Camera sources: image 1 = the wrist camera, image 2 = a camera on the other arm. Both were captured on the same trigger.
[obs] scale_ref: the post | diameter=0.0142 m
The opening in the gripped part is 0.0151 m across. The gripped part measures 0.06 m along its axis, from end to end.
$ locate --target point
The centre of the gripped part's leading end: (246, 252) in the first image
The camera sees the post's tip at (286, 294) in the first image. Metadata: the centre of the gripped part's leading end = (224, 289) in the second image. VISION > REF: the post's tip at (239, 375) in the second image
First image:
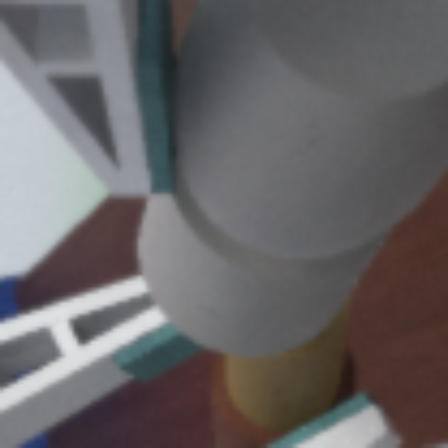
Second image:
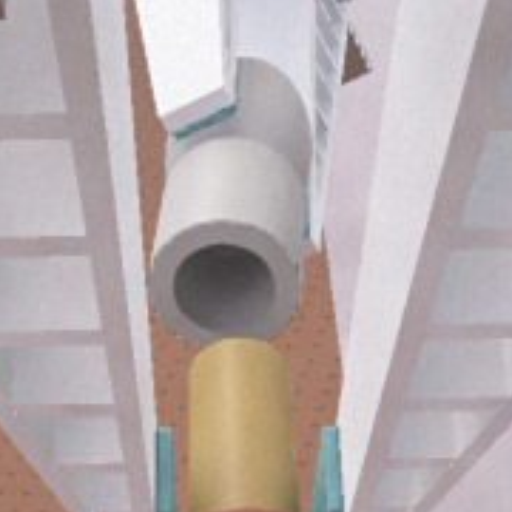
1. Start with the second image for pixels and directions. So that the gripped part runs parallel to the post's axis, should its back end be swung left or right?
Left
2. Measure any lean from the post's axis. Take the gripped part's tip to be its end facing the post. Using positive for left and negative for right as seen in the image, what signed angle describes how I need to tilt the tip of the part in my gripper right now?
-4.3°
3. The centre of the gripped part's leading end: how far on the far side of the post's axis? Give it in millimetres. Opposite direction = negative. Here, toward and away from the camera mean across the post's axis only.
-4
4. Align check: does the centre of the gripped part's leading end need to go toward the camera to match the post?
No
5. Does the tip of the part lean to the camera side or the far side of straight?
It leans to the camera side, by 7.9°.
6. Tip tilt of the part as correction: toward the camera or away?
As correction, the tip should be tilted 7.9° away from the camera.
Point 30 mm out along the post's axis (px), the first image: (291, 193)
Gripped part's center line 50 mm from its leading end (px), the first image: (342, 46)
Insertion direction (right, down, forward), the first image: [-0.01, 0.38, 0.93]
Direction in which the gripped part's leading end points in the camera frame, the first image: [-0.16, 0.36, 0.92]
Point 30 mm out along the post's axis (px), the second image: (234, 240)
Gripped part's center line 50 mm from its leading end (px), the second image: (241, 131)
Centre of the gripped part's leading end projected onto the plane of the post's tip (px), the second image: (226, 355)
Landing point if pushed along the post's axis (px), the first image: (247, 295)
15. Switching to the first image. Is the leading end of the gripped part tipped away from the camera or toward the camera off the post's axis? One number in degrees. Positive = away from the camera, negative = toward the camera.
0.5
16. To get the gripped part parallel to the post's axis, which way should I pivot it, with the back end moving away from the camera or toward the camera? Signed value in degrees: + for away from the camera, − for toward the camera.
0.5
